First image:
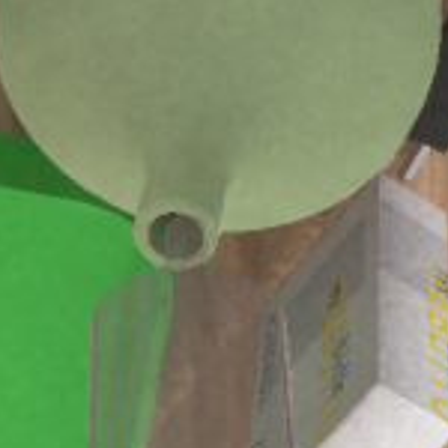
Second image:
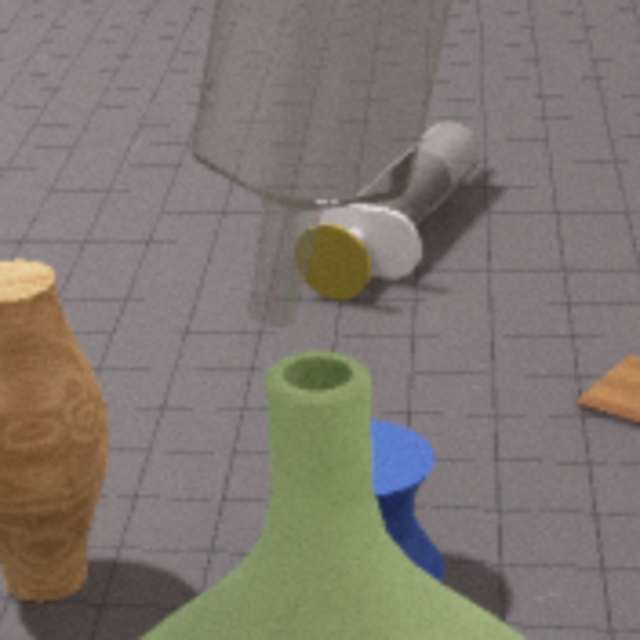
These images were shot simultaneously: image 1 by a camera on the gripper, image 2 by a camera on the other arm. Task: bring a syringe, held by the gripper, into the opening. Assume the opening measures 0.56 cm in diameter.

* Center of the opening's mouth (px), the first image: [175, 236]
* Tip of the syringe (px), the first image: [186, 228]
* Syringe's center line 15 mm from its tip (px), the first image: [189, 346]
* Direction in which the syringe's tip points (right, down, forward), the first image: [-0.11, -0.72, 0.69]
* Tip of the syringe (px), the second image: [271, 317]
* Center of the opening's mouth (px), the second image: [317, 373]
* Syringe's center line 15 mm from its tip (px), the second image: [304, 143]
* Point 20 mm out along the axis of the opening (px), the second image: [307, 144]
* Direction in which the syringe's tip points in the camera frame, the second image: [-0.13, 0.93, 0.34]
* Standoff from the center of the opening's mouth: 4.2 mm
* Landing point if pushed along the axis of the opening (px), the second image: [273, 363]
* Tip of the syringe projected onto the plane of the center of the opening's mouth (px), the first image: [190, 205]

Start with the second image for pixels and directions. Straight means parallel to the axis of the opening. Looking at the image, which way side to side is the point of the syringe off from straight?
Left

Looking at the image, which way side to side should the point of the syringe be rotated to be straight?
Right

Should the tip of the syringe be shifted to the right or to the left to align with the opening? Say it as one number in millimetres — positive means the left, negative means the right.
-3.5

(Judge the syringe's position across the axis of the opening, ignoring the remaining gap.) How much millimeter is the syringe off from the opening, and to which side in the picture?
3.5 mm to the left

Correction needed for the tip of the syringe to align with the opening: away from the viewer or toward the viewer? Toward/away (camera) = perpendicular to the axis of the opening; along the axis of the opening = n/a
Toward

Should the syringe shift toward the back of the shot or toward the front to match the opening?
Toward the front

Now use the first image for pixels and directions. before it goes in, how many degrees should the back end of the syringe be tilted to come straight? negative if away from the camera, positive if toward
+11°

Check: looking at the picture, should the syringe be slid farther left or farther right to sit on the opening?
Farther left

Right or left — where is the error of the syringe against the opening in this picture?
Right
